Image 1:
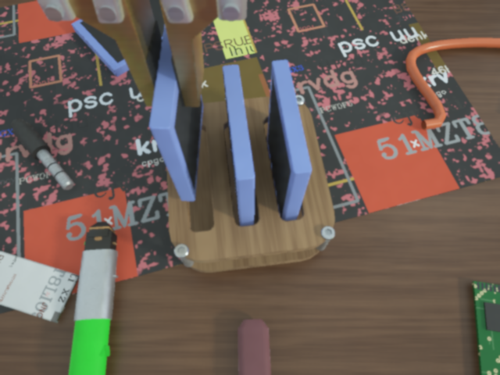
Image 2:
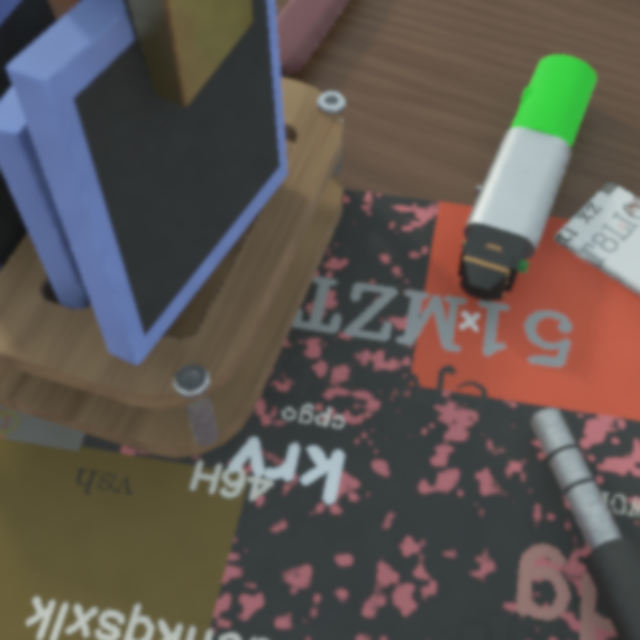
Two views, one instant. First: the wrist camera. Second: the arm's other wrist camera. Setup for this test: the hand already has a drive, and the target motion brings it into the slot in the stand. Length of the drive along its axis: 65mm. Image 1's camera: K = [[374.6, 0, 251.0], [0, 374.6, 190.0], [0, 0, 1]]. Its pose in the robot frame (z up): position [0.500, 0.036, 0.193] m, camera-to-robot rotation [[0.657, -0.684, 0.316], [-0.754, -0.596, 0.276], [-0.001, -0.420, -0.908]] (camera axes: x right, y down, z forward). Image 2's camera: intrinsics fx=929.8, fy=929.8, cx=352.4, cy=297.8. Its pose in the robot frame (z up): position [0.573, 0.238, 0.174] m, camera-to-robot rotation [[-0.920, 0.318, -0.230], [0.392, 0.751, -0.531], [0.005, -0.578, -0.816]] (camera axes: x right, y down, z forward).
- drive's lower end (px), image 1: (192, 150)
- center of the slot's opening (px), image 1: (197, 174)
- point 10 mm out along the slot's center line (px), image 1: (195, 164)
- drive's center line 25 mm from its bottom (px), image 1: (185, 123)
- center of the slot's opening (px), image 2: (224, 218)
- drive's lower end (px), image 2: (205, 255)
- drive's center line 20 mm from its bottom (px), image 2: (191, 184)
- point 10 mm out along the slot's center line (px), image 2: (219, 186)
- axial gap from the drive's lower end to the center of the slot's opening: 3.0 mm
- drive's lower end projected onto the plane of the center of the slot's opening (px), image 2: (207, 265)
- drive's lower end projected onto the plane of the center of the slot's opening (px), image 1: (193, 153)
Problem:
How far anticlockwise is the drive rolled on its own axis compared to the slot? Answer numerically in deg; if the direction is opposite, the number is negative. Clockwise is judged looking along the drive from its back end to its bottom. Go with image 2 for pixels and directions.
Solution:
-9
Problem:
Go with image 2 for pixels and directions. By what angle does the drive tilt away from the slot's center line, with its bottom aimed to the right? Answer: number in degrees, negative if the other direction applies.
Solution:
-1
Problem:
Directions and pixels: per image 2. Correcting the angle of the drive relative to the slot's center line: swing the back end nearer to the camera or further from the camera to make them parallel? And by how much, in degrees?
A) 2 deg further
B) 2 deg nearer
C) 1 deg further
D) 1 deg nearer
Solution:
B
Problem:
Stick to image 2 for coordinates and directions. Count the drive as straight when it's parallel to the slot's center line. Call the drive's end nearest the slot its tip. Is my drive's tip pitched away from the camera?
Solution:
No.
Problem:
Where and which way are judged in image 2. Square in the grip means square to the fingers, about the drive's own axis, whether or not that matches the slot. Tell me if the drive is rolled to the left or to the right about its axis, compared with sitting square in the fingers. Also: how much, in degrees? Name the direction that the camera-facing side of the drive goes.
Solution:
0 deg
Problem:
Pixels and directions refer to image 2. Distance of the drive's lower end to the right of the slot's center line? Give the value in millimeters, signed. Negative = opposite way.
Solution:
-5.2
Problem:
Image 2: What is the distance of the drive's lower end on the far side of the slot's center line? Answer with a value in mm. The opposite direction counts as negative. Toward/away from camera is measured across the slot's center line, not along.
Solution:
-11.2
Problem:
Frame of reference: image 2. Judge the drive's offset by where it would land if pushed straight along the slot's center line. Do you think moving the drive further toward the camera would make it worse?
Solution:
Yes
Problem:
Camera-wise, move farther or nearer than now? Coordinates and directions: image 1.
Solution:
Nearer
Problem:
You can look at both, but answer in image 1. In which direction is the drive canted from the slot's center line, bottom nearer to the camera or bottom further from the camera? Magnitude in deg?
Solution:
2 deg further
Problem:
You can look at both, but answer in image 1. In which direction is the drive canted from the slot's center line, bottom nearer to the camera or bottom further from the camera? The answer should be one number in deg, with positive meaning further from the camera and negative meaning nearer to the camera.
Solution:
2
